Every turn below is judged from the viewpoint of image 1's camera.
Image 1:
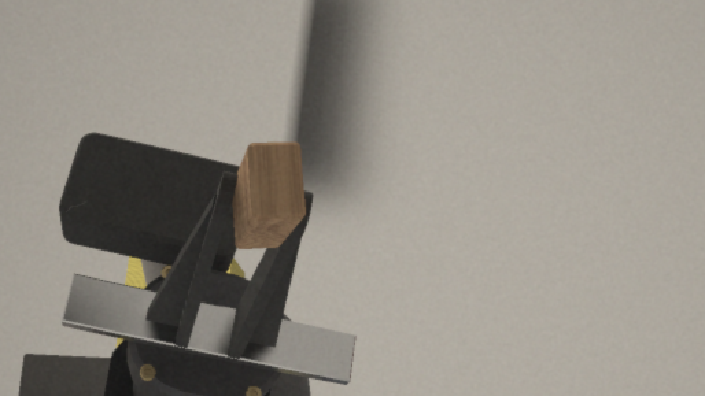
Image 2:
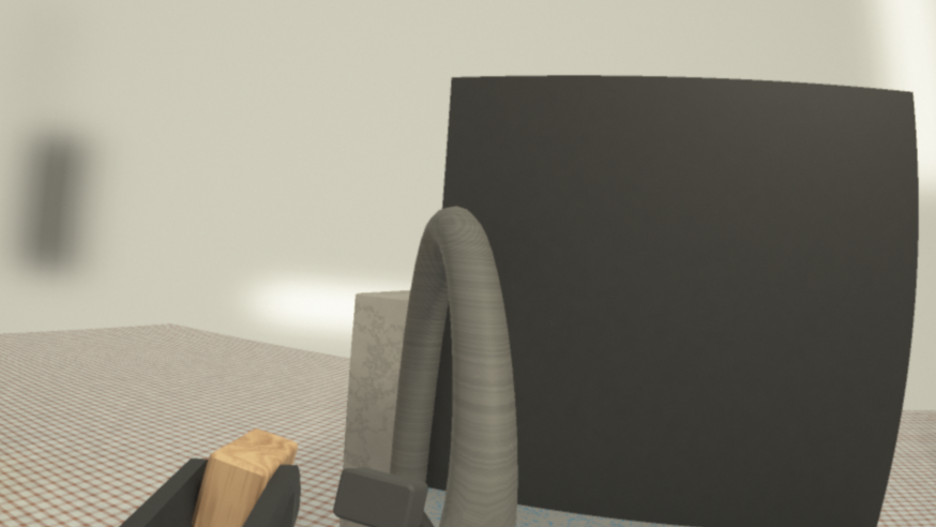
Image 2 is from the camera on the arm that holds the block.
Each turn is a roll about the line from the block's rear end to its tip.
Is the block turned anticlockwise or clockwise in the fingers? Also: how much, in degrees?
anticlockwise, 17°
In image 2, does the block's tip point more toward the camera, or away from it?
away
